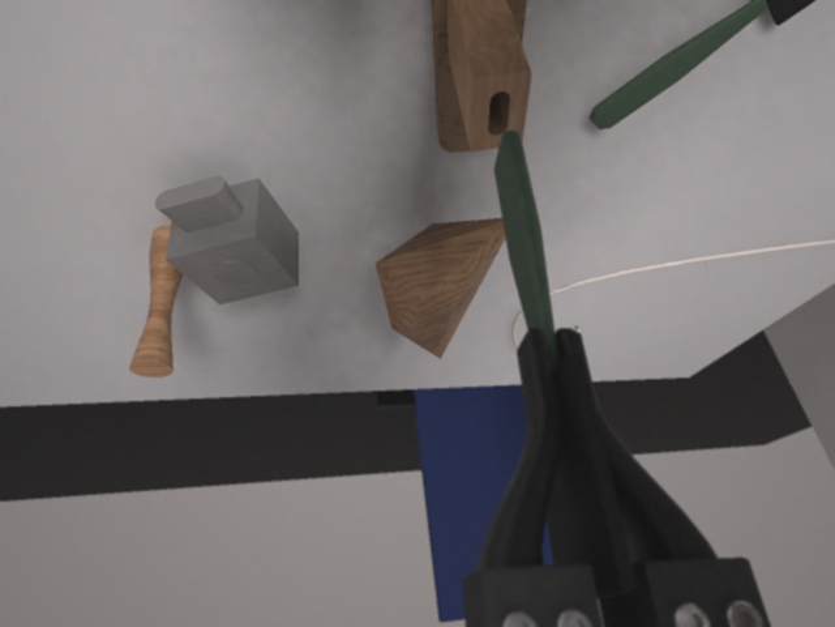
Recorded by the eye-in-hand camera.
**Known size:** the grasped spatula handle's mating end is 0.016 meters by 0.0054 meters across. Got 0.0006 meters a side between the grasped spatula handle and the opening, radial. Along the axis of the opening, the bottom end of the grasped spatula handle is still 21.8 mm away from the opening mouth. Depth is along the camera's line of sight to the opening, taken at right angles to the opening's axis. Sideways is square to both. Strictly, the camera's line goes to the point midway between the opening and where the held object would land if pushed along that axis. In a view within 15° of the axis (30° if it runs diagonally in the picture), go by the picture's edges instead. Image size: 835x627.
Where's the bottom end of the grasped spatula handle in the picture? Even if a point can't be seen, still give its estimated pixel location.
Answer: [505, 144]
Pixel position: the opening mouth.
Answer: [498, 114]
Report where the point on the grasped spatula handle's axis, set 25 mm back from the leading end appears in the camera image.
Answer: [517, 208]
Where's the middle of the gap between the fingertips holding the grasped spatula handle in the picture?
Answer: [546, 335]
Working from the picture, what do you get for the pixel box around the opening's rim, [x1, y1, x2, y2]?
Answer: [488, 91, 510, 135]
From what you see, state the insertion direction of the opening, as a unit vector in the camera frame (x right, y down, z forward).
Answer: [-0.11, -0.86, 0.49]
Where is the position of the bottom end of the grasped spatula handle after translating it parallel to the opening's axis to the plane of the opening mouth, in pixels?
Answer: [491, 95]
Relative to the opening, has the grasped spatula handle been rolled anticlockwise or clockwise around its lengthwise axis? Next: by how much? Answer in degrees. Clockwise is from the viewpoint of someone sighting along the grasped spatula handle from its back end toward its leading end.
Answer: Clockwise, 8°
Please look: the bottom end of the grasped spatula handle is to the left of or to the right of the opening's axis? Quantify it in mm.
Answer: Left, 0.7 mm
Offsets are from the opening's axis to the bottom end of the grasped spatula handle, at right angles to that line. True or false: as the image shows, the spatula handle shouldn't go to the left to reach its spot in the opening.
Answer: True
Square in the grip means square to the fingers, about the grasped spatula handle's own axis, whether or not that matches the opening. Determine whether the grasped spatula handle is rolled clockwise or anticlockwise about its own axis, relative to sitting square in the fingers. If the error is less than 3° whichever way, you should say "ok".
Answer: ok
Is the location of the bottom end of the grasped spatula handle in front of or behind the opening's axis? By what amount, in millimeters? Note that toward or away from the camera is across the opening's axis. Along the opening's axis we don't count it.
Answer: In front, 8.3 mm
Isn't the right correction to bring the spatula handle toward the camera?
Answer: No
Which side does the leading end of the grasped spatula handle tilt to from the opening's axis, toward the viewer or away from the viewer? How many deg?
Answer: Away, 4°
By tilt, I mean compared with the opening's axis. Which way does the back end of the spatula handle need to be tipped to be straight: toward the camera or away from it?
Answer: The back end needs to be tipped away from the camera.
